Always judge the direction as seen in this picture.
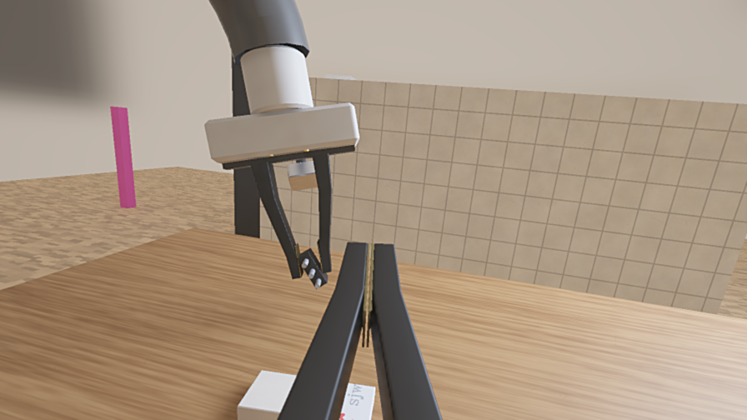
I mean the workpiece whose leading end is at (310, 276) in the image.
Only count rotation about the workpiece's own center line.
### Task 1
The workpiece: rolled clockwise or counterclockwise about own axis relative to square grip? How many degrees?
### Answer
21° counterclockwise
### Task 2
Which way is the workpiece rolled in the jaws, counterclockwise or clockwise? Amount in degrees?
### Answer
21° counterclockwise
